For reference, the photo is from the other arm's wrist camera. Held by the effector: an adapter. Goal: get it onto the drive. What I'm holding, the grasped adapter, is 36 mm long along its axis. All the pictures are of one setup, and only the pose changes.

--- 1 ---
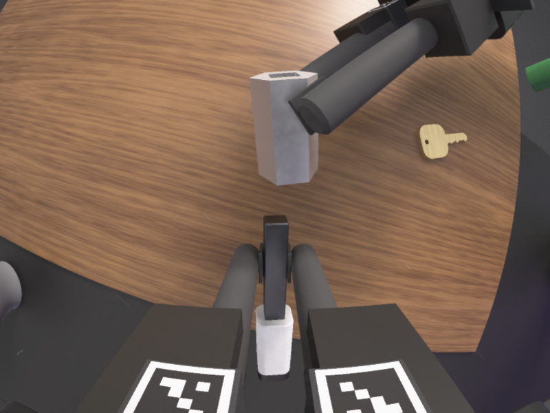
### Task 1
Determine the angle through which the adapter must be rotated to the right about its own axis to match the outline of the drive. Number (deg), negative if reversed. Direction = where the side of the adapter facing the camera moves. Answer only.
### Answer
0

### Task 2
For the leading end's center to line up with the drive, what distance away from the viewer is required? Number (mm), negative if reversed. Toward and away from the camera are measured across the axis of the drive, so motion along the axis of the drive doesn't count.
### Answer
-1.1

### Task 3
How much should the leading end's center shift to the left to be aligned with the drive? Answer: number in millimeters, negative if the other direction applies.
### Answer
4.7

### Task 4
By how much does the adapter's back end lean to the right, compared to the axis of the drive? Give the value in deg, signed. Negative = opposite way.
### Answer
-4
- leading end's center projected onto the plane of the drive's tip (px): (287,218)

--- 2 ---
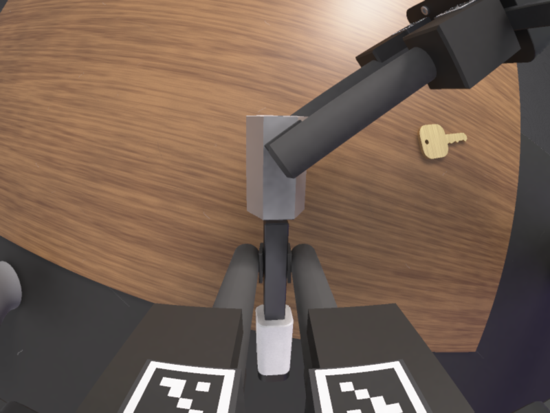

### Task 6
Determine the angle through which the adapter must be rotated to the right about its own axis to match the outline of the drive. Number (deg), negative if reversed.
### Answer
0

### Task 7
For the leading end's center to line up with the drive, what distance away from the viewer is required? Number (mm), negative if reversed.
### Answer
0.0

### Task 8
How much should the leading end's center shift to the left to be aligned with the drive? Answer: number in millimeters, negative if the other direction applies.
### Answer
0.0

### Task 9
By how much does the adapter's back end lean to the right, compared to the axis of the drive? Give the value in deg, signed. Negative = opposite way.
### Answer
0
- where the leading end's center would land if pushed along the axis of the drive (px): (275,219)

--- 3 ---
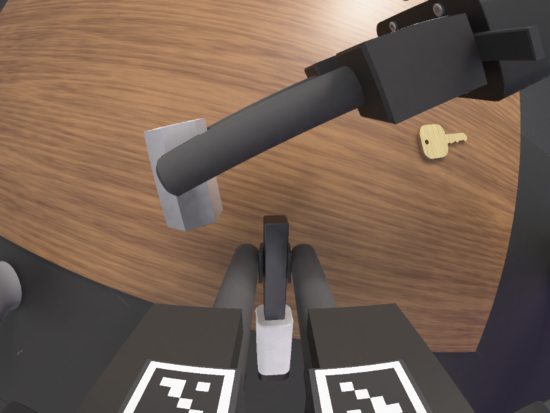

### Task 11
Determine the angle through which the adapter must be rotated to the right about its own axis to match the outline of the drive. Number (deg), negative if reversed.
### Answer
-21

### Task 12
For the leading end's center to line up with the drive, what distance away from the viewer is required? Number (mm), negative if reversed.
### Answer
1.3

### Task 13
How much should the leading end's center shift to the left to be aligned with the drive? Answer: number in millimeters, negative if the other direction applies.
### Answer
-31.4

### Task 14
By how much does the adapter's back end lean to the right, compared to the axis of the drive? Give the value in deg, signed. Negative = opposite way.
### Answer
-9
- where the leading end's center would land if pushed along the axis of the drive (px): (196,223)

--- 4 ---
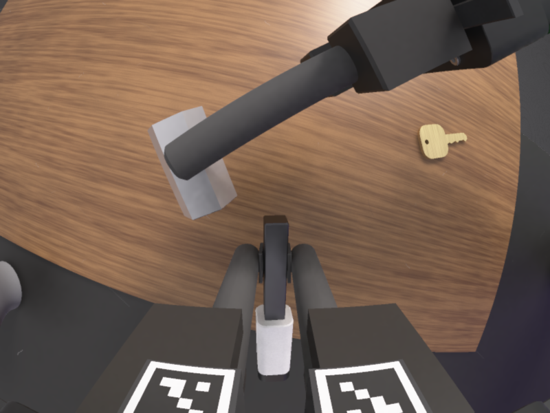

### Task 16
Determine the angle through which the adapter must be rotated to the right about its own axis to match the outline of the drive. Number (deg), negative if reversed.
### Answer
0

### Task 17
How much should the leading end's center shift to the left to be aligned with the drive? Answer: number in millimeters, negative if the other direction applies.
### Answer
-25.5

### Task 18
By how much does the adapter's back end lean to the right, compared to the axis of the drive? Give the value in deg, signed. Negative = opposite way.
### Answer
-20
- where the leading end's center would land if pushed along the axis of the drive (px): (211,220)

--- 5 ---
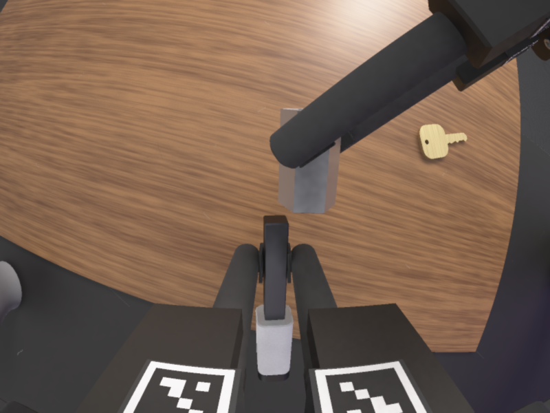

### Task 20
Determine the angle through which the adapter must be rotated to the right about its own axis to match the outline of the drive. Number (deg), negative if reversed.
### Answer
8

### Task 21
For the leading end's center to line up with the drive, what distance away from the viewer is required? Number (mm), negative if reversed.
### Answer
-2.0

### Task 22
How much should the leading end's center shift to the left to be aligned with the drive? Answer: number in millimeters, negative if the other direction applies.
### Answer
12.1

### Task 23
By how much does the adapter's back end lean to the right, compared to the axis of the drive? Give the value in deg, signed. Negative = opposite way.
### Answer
1
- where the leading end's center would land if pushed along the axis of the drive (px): (305,218)

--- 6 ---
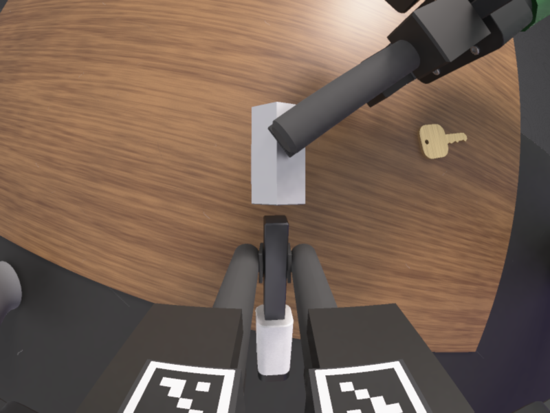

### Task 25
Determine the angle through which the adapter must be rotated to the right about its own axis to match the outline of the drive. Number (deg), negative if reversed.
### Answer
-19

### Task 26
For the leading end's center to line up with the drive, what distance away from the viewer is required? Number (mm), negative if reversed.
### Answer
1.0

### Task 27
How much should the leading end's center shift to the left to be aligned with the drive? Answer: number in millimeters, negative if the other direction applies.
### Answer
1.3

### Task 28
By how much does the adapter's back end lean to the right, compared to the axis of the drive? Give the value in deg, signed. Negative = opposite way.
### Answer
-1
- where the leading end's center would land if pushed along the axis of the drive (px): (279,220)

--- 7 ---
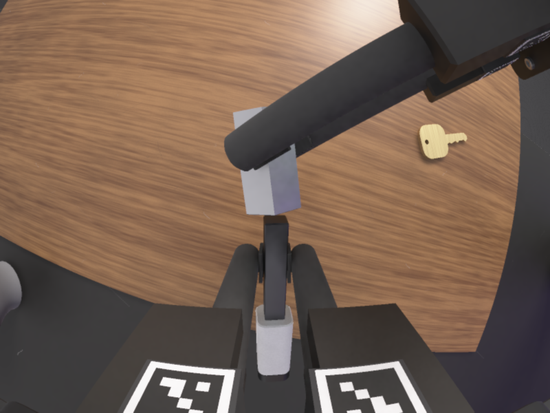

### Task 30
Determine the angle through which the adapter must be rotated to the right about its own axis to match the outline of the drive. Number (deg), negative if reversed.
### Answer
33

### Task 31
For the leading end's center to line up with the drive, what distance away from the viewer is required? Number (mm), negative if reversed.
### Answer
3.4

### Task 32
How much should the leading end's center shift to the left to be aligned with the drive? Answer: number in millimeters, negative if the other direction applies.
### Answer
-1.0

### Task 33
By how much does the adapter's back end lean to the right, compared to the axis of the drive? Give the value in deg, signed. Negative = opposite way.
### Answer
-8
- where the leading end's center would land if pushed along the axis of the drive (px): (273,222)

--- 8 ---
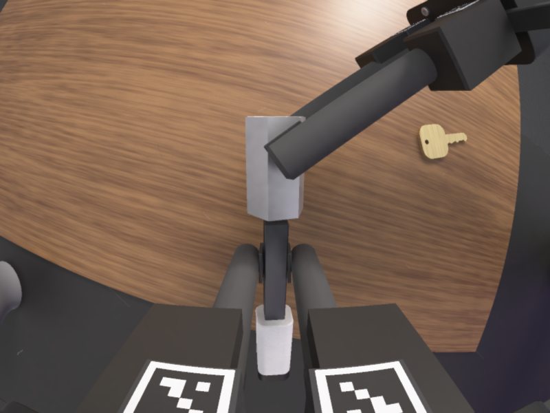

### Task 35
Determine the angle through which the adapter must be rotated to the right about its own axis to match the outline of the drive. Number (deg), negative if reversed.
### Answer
-10

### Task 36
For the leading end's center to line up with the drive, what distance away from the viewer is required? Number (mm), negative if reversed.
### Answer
0.0

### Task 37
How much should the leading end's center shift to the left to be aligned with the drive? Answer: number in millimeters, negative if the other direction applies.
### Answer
0.0

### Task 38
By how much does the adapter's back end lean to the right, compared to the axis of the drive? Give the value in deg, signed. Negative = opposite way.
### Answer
-1
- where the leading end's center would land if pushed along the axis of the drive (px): (275,219)
